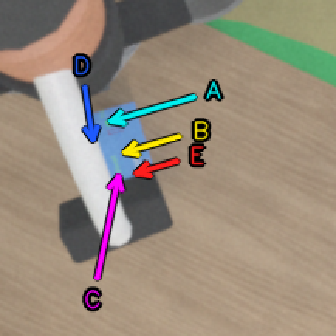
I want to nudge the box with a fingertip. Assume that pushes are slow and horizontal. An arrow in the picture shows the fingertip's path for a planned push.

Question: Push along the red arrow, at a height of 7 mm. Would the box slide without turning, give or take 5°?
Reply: No
